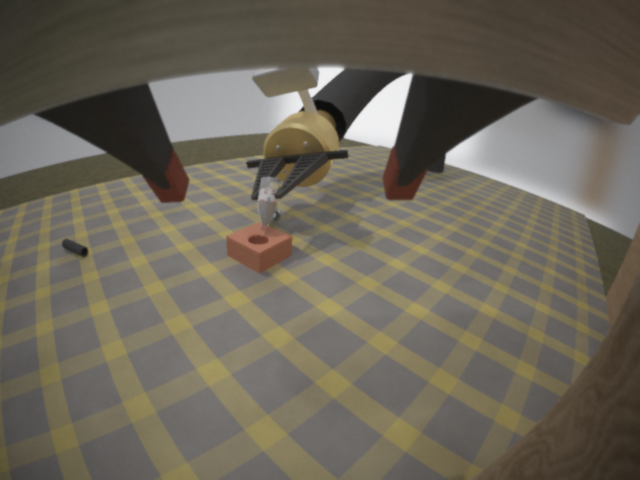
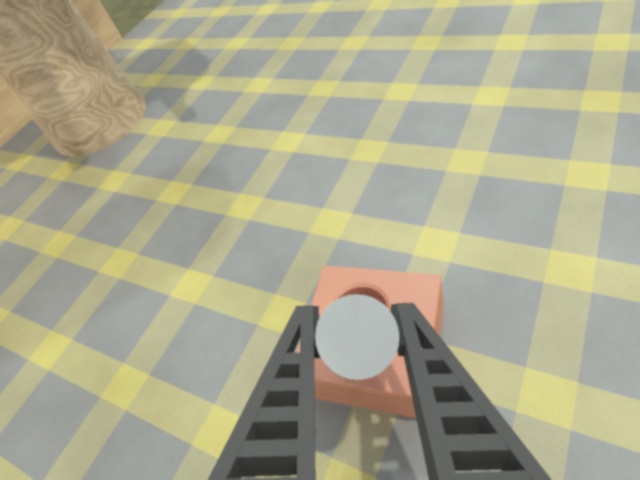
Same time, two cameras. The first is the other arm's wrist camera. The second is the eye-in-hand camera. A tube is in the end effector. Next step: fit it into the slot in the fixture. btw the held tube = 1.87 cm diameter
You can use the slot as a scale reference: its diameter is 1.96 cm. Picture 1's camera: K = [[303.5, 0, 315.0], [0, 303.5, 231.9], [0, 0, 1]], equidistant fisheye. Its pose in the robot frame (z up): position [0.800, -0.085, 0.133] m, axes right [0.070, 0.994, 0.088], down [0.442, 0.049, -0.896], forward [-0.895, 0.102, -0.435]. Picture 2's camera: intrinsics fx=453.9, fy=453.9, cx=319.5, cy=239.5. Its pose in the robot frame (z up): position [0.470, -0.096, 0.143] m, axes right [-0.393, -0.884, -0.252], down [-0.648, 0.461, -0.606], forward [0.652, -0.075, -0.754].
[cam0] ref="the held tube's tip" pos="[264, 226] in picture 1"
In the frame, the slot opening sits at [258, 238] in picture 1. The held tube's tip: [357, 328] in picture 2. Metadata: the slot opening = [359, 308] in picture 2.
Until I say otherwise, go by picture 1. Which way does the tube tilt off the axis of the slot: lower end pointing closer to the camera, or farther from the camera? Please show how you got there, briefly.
If it were straight, the tube would be seen about 65° from end-on
It's seen about 95° from end-on
Its top leans 95 - 65 = 30° farther from the camera, so its lower end points closer to the camera
Answer: closer
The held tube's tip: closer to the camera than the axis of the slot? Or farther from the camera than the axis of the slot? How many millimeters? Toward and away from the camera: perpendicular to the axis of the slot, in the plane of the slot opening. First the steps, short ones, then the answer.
Picture 1: lower end at [264, 226], slot at [258, 238]
Picture 2: lower end at [357, 328], slot at [359, 308]
Let g be the gap along the axis, d the offset away from picture 1's camera, and s the offset to the right in picture 1
s ≈ 5.2 mm
In picture 1 it looks 11.7 mm out along the axis: 0.89 g + 0.46 d = 11.7
In picture 2 it looks -5.6 mm out along the axis: 0.52 g - 0.83 d - 0.2 s = -5.6
Solving: g = 7.8 mm, d = 10.4 mm
Answer: 10.4 mm farther
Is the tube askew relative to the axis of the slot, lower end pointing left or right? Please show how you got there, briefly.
Lower end at [264, 226]
30 mm back along its center line: [268, 195]
If it were straight, that would be at [264, 196]
The difference has a component of 4.0 px right
At about 1.08 px/mm, that's 4.0 / 1.08 = 3.7 mm
Its top leans asin(3.7 / 30) = 7° that way, so its lower end points left
Answer: left
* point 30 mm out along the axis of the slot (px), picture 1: [258, 208]
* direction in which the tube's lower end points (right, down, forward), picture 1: [-0.12, 0.99, -0.09]
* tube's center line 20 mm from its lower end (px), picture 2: [357, 331]
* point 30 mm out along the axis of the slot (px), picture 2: [340, 260]
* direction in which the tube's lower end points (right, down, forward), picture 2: [0.09, 0.15, 0.98]
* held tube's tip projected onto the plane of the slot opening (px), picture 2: [362, 338]
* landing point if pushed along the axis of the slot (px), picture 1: [264, 233]
